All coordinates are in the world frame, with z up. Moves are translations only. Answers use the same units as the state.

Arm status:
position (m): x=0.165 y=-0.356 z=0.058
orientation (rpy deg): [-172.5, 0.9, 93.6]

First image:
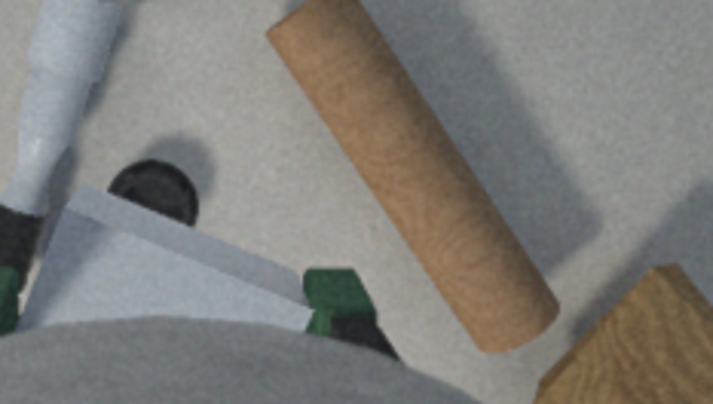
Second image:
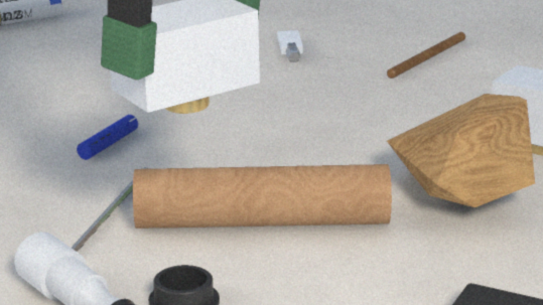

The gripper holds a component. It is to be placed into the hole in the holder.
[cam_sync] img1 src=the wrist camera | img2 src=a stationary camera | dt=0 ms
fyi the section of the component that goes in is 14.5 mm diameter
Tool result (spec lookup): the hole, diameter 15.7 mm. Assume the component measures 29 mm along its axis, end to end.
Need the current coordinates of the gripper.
x=0.165 y=-0.356 z=0.058
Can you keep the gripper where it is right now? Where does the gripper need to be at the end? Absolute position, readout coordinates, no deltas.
x=0.165 y=-0.356 z=0.058
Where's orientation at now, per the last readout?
[-172.5, 0.9, 93.6]
